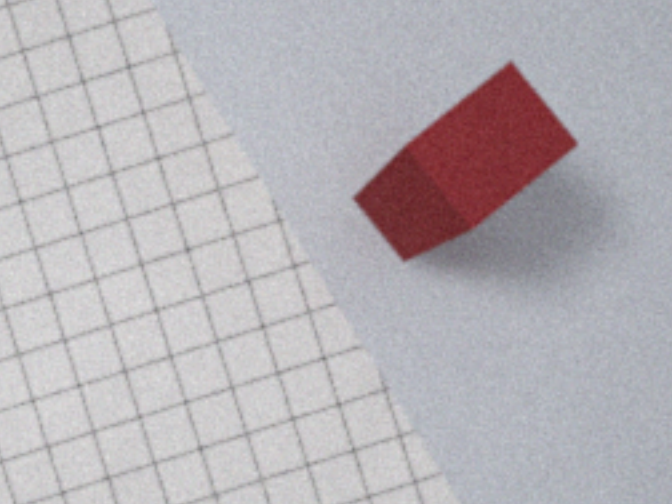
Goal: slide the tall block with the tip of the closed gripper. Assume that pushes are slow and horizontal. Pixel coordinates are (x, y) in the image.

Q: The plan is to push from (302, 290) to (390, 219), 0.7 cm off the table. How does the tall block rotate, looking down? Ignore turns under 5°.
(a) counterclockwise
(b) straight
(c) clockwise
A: b
